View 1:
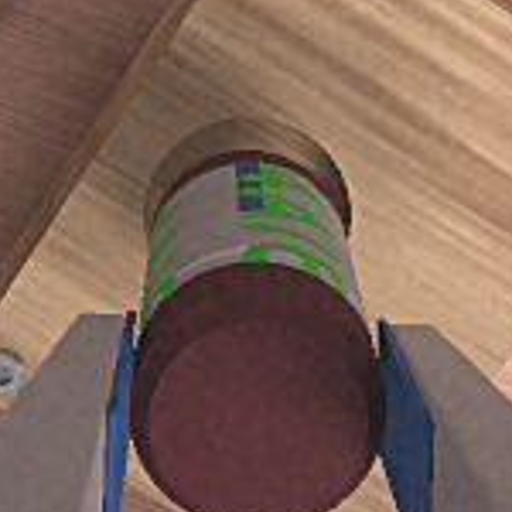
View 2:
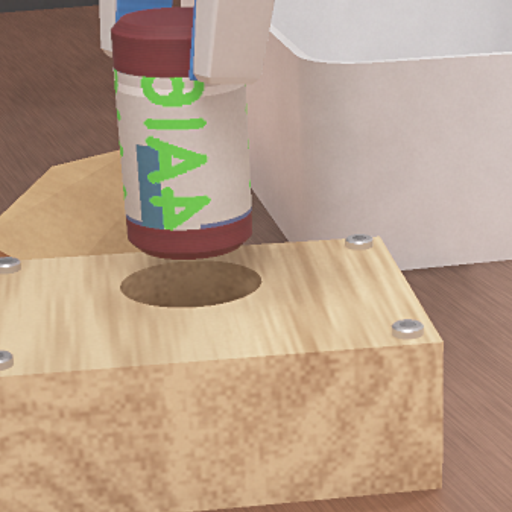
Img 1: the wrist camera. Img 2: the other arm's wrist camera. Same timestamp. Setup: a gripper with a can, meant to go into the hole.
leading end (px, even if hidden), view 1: (246, 235)
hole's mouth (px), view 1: (247, 217)
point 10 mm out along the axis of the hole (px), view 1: (249, 247)
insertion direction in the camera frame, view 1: [0.01, -0.16, 0.99]
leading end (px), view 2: (190, 243)
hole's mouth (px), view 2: (191, 283)
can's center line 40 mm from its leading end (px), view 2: (177, 40)
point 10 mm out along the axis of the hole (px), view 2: (188, 235)
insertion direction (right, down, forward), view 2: [0.01, 0.91, 0.41]
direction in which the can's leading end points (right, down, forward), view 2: [0.01, 0.91, 0.41]
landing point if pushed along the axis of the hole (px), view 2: (193, 281)
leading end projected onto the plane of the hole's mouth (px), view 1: (245, 212)

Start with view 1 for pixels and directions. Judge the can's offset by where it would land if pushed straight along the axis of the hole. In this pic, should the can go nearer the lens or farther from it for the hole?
Farther

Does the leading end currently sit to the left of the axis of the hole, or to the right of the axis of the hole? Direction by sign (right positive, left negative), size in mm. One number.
-0.2

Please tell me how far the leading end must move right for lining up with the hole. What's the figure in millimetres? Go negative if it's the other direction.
0.2

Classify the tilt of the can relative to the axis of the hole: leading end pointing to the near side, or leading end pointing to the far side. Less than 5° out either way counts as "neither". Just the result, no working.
neither
